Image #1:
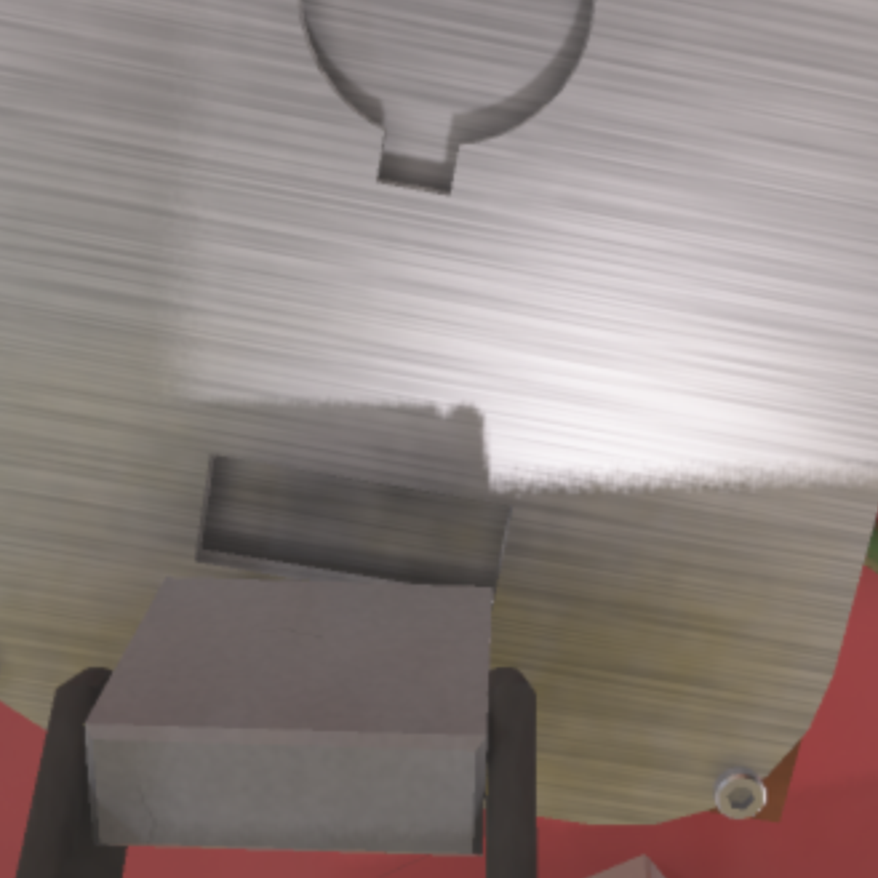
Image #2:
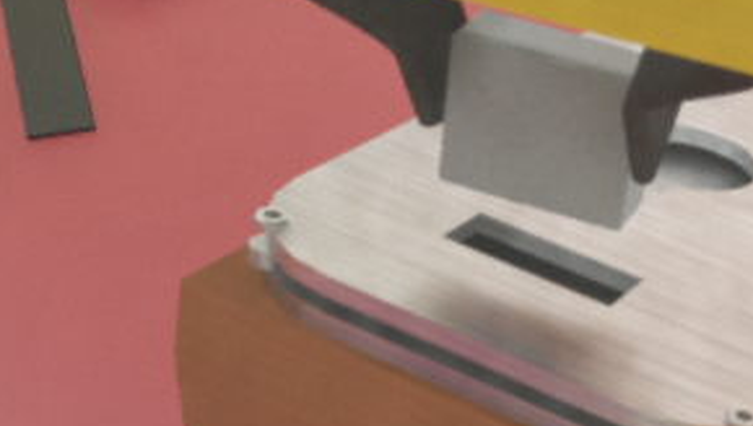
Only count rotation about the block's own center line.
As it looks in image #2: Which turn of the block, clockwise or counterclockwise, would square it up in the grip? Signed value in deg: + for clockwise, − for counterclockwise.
-2
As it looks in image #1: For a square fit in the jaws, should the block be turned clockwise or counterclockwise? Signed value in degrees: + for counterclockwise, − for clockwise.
2
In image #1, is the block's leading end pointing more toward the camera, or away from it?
away
